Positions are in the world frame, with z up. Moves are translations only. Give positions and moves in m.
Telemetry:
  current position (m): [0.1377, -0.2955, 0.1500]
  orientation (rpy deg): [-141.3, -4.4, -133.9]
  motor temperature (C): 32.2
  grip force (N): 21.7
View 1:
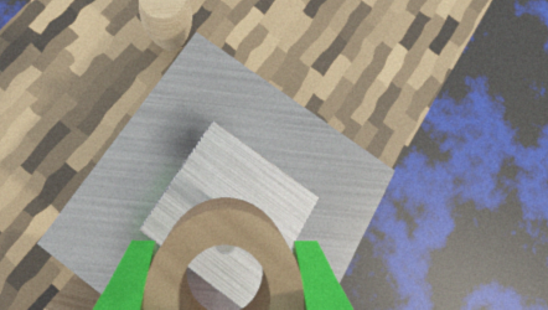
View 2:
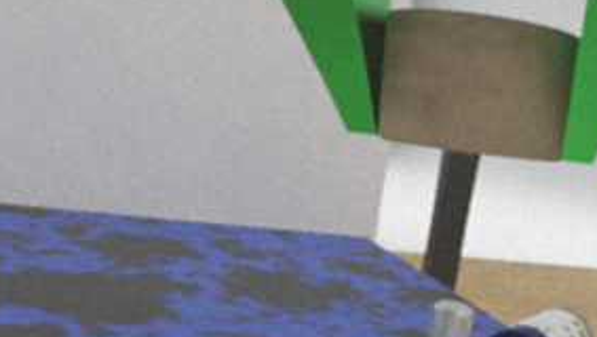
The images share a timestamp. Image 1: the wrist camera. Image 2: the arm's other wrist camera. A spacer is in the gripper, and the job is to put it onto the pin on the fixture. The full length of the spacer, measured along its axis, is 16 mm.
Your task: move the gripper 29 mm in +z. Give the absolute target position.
[0.1377, -0.2955, 0.1790]
